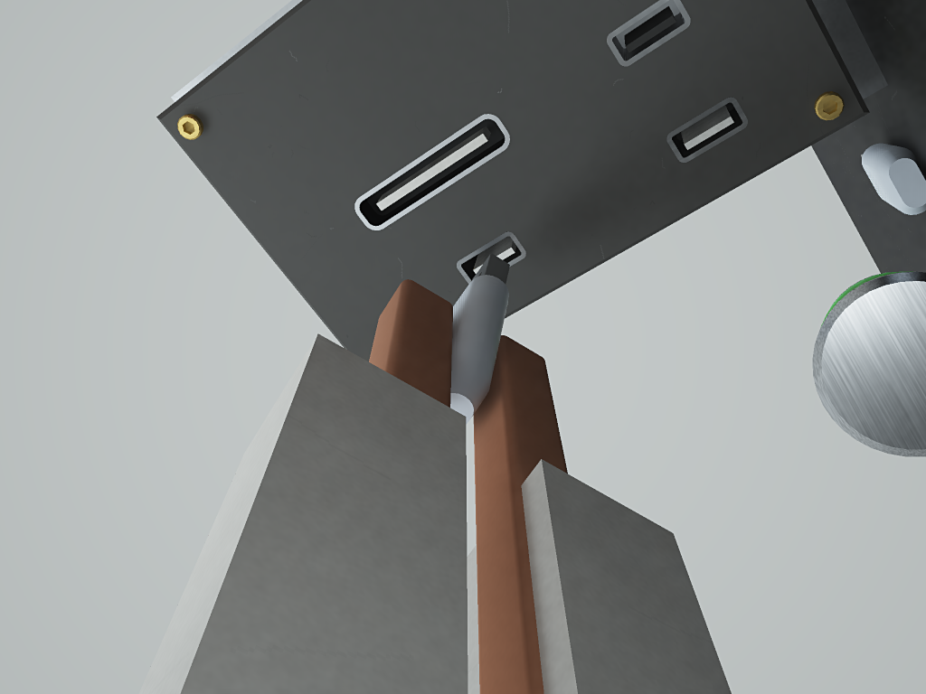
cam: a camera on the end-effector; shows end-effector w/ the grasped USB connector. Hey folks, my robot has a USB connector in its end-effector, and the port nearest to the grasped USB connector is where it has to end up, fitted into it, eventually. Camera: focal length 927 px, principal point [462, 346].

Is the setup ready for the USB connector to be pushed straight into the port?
No. Twist the USB connector 23 degrees clockwise, as seen from its tail end. Then guide it straight in.
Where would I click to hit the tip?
[484, 281]
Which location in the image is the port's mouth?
[491, 259]
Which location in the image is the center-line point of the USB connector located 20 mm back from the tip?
[471, 328]
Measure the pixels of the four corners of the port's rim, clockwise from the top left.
[460, 264], [509, 235], [522, 254], [473, 283]
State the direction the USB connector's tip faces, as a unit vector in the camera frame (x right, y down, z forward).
[0.13, -0.47, 0.87]
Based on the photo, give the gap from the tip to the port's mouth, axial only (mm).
10.9 mm
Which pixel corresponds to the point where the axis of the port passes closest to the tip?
[485, 281]
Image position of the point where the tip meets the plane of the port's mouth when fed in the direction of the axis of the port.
[490, 260]
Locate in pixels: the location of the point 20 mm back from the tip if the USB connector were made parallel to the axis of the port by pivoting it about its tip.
[471, 328]
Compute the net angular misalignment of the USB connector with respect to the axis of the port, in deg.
0 degrees
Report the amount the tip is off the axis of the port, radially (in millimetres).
0.2 mm
